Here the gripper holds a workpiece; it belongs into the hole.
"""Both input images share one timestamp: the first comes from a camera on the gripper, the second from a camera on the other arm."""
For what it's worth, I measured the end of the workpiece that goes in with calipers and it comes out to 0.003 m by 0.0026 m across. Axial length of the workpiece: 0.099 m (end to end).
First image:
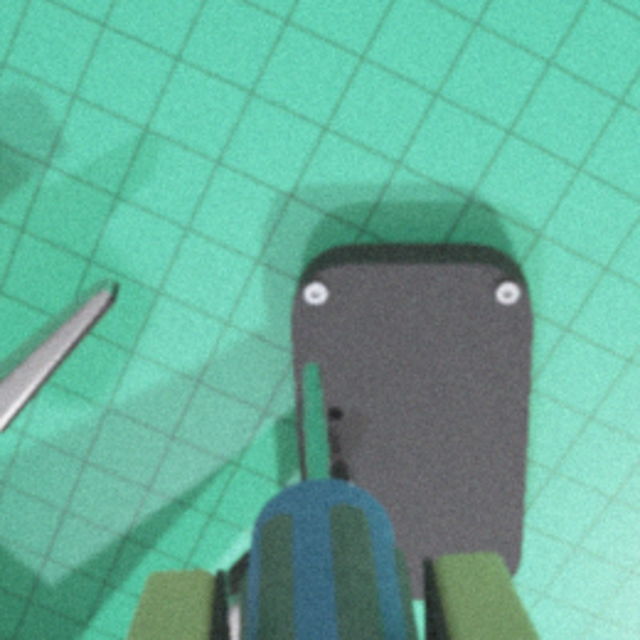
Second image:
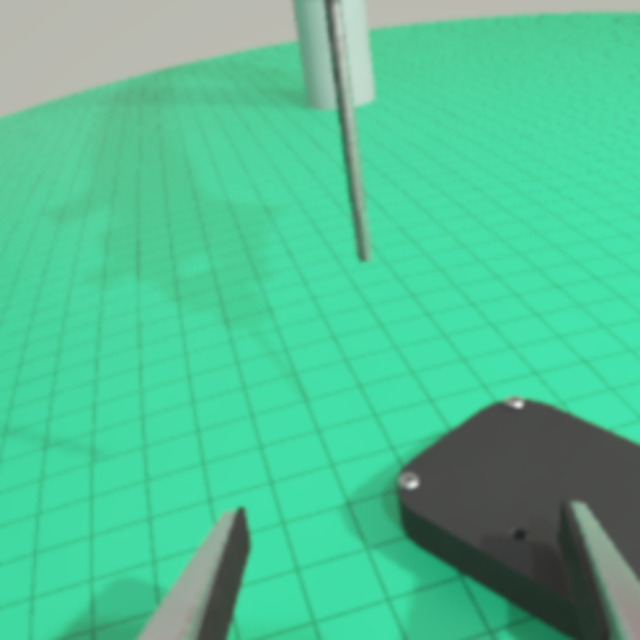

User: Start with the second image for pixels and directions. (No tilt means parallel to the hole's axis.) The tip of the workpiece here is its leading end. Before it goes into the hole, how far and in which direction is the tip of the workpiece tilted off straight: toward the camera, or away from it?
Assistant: 10° toward the camera
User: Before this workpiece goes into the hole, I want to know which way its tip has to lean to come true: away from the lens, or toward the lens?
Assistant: Away from the lens
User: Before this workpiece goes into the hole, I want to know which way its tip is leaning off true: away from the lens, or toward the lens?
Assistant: Toward the lens
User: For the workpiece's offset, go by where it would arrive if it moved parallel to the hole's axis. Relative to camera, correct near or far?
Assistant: Near
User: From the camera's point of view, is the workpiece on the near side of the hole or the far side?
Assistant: The far side.
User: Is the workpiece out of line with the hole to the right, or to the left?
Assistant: left
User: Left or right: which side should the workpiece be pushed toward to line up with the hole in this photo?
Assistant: right
